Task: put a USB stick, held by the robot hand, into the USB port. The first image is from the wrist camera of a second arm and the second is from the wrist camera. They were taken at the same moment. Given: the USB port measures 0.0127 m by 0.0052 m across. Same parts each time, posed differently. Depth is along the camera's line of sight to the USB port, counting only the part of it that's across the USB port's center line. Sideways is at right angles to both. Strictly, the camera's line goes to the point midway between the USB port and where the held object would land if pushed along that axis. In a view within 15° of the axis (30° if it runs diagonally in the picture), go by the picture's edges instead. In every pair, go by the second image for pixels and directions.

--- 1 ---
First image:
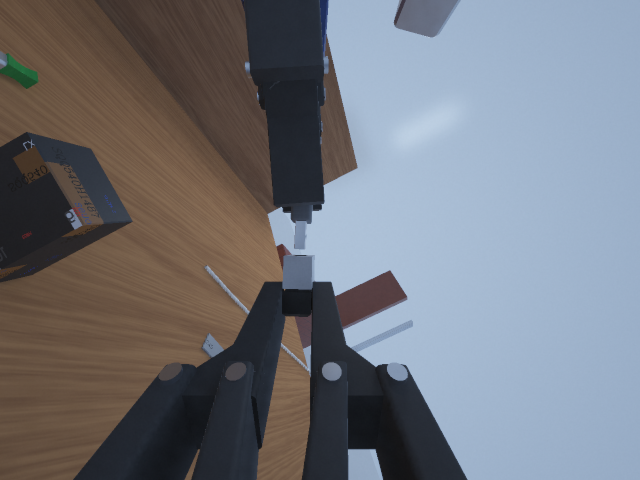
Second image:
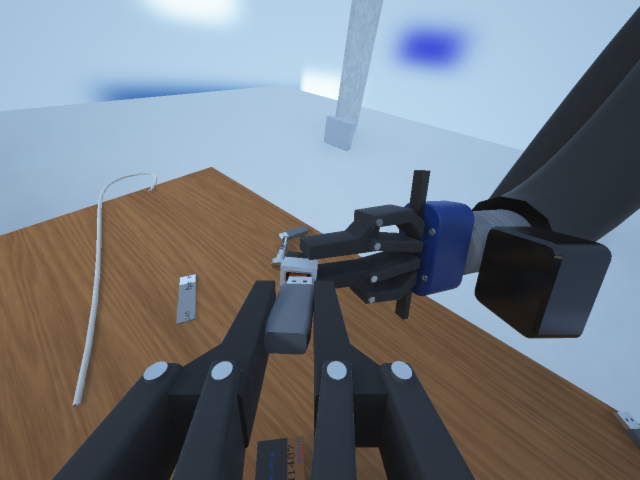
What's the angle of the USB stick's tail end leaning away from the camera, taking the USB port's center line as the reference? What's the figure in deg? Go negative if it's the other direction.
-1
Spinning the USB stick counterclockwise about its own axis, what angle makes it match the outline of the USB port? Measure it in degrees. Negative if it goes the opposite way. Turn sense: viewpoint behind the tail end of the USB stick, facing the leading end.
-4
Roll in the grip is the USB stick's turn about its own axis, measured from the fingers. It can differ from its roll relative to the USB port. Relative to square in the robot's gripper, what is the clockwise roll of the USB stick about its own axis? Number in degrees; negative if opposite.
0
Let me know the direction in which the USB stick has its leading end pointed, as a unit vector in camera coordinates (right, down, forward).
[0.05, -0.21, 0.98]

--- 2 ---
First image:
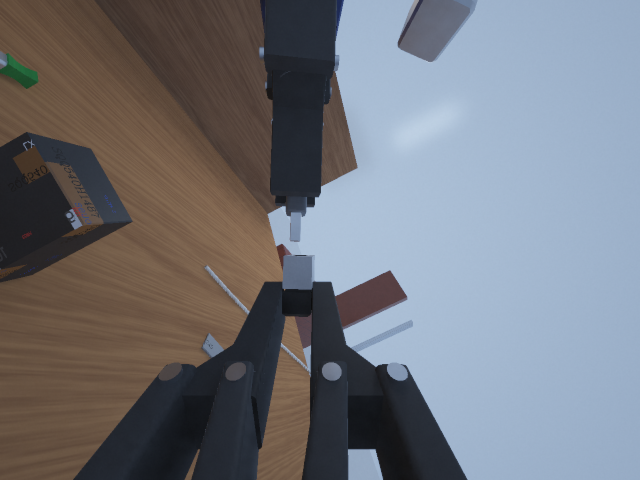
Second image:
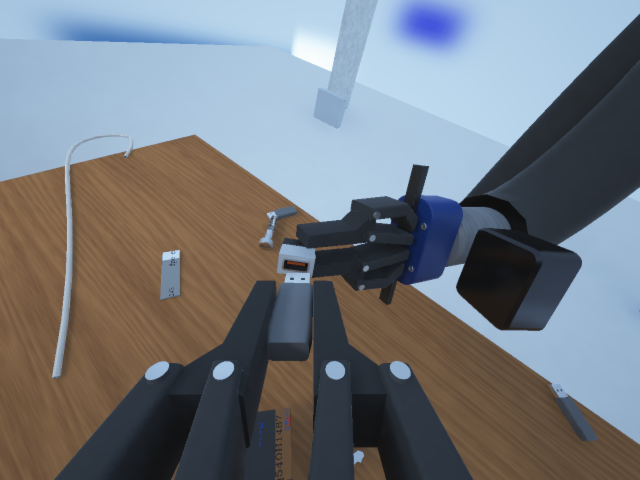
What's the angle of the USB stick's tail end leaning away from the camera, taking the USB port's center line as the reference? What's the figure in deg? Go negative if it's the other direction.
0
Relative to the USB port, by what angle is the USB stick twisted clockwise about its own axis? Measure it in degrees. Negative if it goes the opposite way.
-9
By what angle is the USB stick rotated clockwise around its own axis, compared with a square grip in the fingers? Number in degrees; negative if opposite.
0
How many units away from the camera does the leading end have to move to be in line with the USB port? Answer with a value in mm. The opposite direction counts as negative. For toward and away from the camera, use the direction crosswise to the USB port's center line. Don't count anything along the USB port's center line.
-2
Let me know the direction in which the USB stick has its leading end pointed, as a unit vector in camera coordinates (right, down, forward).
[0.00, -0.33, 0.95]

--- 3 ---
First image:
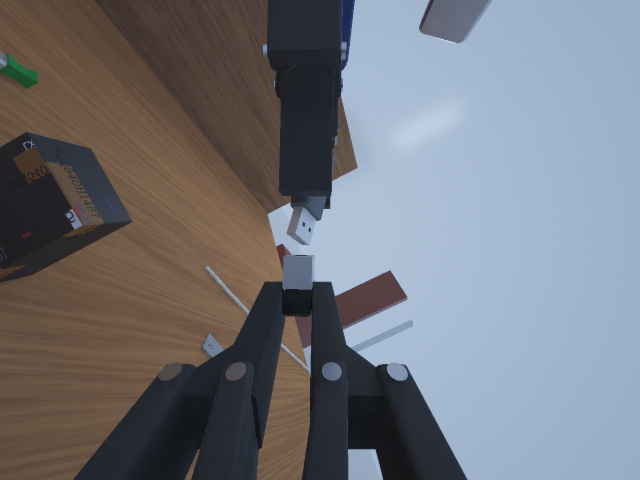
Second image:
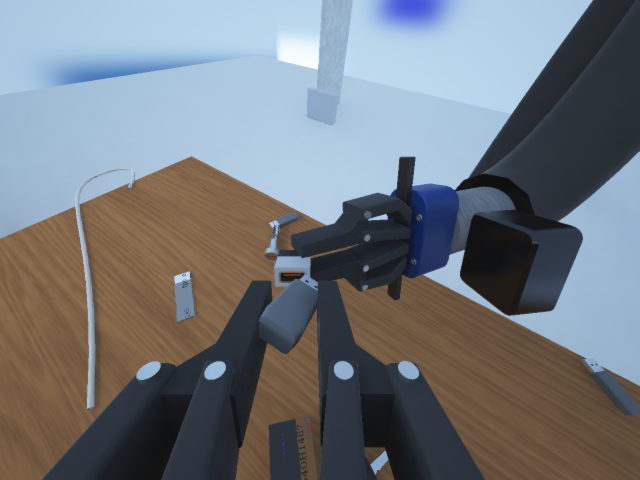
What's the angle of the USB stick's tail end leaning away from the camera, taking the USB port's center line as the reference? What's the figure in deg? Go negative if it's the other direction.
-10
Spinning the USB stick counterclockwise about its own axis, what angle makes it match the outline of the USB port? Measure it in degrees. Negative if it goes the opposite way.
25
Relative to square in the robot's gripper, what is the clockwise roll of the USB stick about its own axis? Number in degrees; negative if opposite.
27
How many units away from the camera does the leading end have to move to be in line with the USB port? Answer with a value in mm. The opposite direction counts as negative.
1
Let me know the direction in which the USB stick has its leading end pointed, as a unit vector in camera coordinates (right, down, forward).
[0.26, -0.12, 0.96]

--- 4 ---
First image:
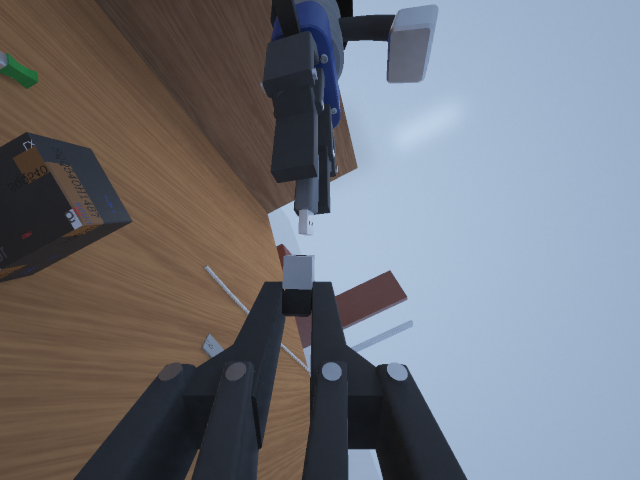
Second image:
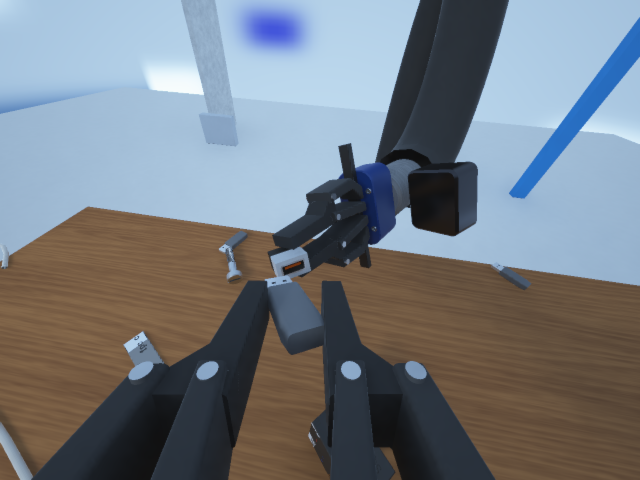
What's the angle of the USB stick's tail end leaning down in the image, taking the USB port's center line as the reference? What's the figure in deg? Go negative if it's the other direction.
0
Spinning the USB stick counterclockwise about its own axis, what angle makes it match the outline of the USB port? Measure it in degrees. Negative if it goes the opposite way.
11
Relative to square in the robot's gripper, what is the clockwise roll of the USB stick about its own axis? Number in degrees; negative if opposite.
-1
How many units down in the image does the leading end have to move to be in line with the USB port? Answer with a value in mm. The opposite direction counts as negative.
-1
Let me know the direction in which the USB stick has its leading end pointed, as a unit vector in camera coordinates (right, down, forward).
[-0.38, -0.21, 0.90]

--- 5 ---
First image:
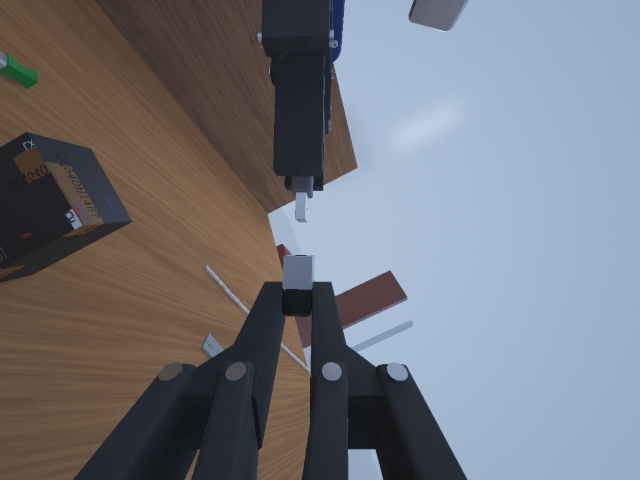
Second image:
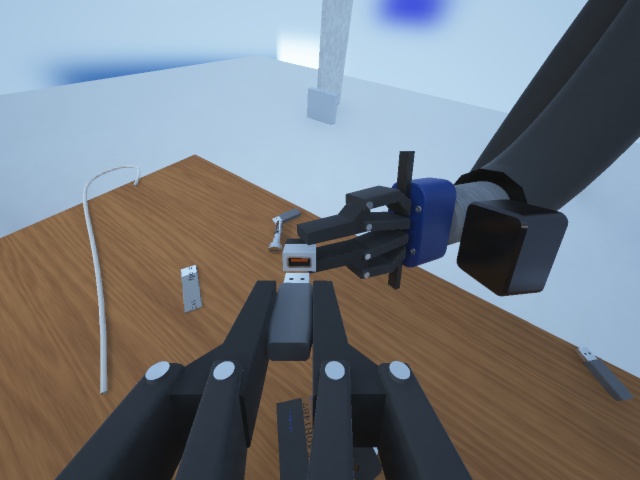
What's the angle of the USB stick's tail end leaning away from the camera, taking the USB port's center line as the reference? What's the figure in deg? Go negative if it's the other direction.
0
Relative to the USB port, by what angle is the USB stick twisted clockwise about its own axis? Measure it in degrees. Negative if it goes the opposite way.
0
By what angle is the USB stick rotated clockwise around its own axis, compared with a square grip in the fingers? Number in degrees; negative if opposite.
0
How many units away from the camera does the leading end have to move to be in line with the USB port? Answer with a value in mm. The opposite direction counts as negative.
0
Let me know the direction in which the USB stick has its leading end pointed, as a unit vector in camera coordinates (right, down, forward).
[-0.01, -0.33, 0.94]

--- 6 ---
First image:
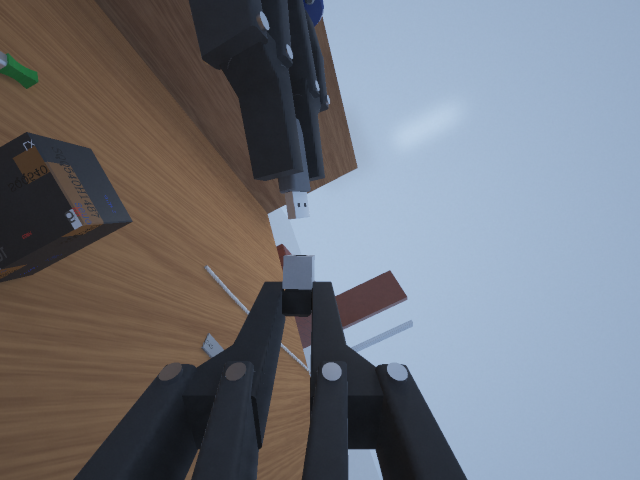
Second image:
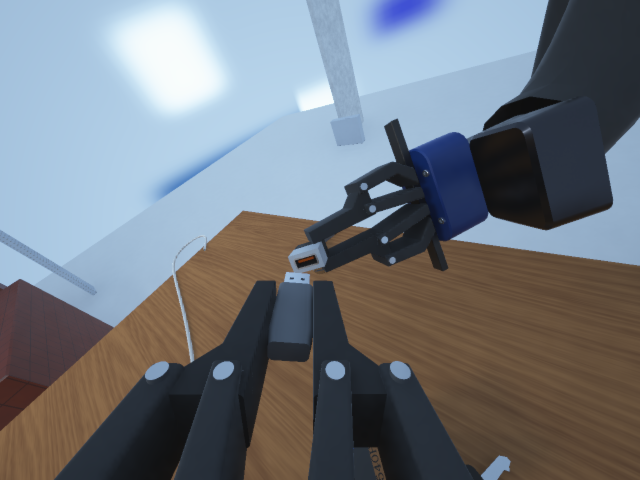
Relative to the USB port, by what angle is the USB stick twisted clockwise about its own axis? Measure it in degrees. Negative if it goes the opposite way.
27
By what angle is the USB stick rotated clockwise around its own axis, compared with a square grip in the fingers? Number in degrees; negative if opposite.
5
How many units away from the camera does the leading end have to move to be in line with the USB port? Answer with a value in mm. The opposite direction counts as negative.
-2
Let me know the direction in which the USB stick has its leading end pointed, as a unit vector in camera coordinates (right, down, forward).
[-0.01, -0.33, 0.94]
